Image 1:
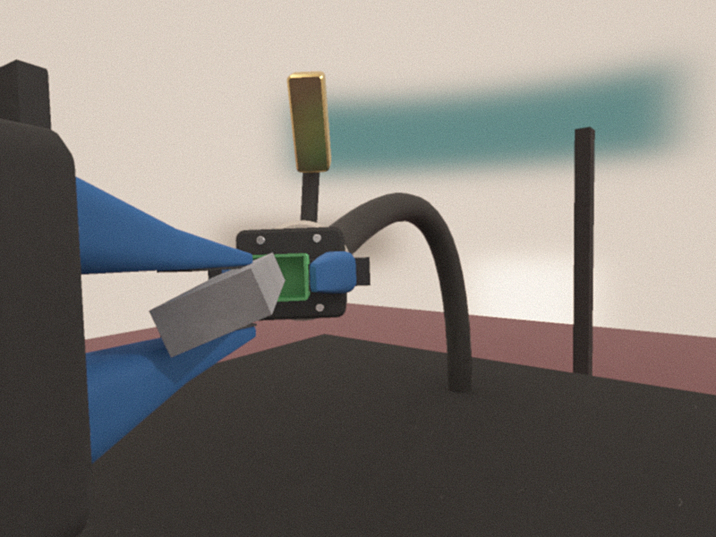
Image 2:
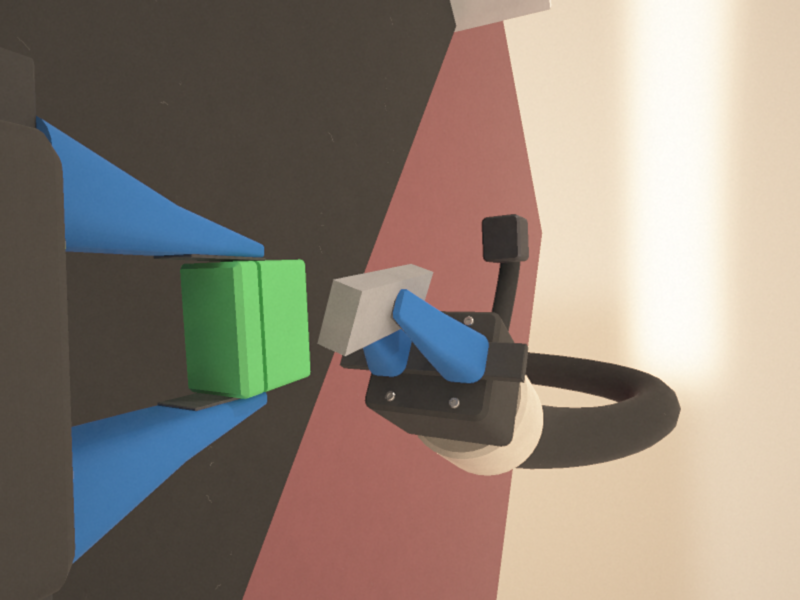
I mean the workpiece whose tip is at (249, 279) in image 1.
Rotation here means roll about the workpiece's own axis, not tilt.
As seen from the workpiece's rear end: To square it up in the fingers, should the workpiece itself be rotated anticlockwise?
No
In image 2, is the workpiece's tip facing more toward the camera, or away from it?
Toward
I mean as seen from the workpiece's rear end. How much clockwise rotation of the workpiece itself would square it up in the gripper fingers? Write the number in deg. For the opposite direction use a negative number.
21
